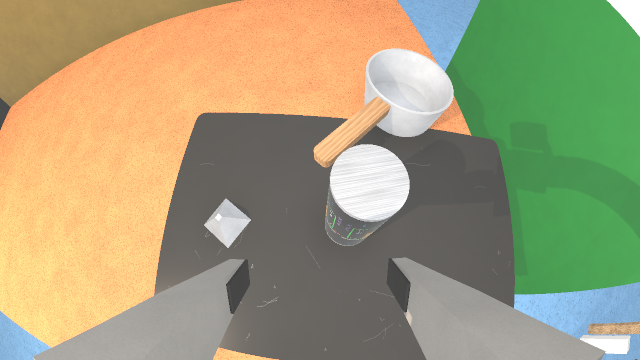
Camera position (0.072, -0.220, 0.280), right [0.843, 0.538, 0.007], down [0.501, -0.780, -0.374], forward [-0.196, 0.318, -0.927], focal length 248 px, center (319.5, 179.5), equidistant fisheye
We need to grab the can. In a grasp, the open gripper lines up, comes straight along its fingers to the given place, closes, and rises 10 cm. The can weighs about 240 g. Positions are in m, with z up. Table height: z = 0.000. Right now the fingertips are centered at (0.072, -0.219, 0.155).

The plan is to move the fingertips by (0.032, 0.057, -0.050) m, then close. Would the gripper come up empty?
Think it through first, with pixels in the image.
Open fingertips: (350, 230) and (438, 226)
Their height above the table: 0.105 m
Way in: a finger hits the can at (351, 223).
Answer: Yes.

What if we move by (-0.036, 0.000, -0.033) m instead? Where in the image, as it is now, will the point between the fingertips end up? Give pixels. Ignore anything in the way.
(271, 243)

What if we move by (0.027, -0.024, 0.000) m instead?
(337, 340)

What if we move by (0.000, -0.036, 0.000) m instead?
(278, 331)

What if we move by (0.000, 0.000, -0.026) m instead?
(318, 274)
